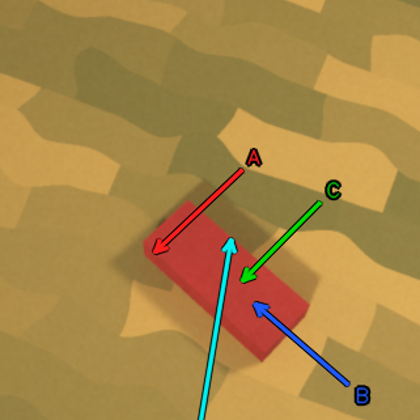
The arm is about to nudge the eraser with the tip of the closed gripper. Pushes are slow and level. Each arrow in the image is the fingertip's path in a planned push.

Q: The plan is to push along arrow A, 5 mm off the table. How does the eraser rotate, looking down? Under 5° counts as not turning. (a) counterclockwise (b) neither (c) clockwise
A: a
